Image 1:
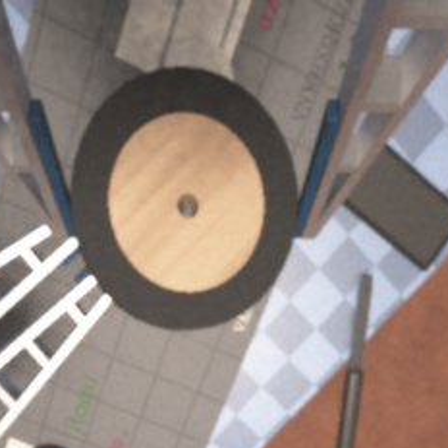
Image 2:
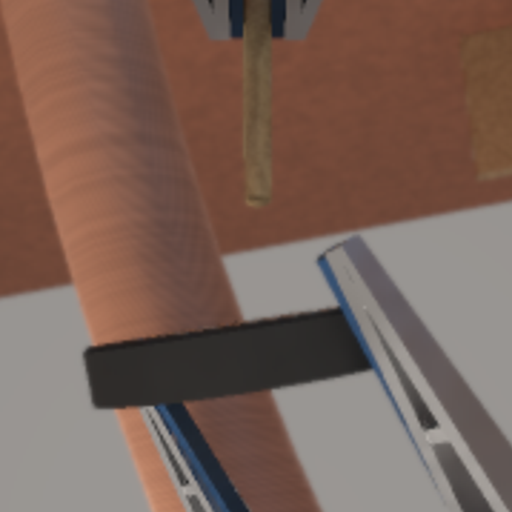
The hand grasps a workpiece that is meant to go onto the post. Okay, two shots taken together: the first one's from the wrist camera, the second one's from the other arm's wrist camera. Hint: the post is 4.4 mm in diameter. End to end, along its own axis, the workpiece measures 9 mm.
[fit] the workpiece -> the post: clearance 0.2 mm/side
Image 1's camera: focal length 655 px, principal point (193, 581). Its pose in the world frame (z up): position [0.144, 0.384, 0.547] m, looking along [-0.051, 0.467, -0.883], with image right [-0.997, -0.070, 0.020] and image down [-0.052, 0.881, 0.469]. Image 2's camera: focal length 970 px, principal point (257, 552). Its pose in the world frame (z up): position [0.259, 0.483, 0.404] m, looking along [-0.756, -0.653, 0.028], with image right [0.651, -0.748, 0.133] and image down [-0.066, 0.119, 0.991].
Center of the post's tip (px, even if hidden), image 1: (172, 194)
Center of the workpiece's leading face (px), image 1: (181, 213)
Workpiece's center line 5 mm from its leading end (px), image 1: (184, 209)
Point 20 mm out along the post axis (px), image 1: (179, 200)
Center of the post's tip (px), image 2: (257, 203)
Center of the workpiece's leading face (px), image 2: (241, 322)
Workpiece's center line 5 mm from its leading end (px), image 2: (246, 354)
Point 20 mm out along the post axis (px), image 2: (258, 330)
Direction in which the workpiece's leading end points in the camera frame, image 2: [-0.15, -0.96, -0.24]
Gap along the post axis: 18.9 mm
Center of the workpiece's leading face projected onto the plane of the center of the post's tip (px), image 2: (241, 201)
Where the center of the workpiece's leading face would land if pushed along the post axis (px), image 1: (174, 207)

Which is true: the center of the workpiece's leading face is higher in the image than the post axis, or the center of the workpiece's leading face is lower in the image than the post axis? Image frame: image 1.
Lower

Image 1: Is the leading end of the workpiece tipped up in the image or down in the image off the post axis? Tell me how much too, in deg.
Down, 14°

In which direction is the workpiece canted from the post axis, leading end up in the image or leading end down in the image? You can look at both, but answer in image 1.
Down

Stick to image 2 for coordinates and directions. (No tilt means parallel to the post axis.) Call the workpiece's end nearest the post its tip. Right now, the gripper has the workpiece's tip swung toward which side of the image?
Left

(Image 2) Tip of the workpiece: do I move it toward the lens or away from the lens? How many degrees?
Away from the lens, 11°

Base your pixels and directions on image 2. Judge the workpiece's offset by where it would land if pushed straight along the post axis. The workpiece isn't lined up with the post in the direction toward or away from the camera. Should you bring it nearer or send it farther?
Farther
